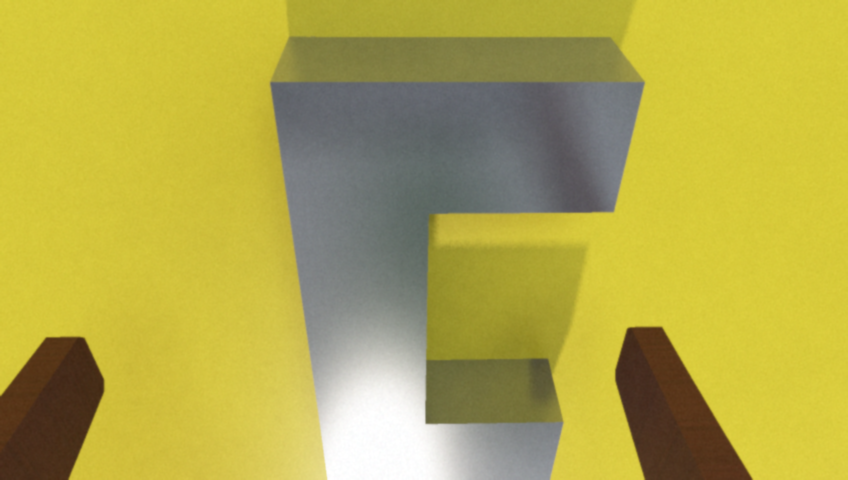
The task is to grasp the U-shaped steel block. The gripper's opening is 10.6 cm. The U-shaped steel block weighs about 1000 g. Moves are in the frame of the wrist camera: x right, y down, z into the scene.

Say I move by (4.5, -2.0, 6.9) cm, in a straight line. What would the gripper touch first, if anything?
The table

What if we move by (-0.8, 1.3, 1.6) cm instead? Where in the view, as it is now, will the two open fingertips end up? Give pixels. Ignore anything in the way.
(95, 403) and (562, 394)

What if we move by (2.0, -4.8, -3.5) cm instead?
(107, 72) and (830, 67)

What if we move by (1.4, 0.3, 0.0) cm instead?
(164, 375) and (689, 365)

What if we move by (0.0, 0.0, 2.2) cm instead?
(145, 341) and (591, 333)

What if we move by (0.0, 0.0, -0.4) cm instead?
(85, 363) and (626, 353)

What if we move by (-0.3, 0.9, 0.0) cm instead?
(77, 404) and (603, 394)
